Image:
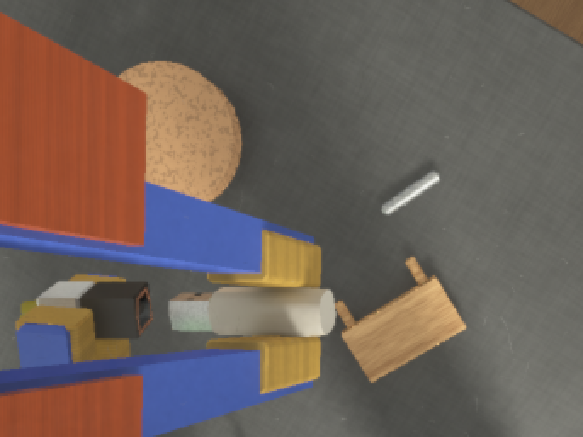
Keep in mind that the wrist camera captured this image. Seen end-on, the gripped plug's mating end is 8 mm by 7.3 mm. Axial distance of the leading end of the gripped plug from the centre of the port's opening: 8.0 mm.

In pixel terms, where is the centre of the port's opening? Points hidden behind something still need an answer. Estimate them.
(143, 310)
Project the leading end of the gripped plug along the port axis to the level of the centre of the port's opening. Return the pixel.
(146, 310)
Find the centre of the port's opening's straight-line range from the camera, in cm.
15.5 cm
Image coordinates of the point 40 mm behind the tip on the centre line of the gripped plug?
(326, 312)
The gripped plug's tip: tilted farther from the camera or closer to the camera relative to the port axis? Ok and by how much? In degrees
Farther, 18 degrees
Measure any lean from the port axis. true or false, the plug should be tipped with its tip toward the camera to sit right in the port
true
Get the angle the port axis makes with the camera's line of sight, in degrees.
71 degrees
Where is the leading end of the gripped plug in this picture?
(177, 310)
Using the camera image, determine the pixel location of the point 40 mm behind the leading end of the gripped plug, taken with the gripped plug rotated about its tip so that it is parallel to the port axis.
(336, 312)
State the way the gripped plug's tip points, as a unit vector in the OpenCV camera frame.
[-0.94, 0.00, 0.33]
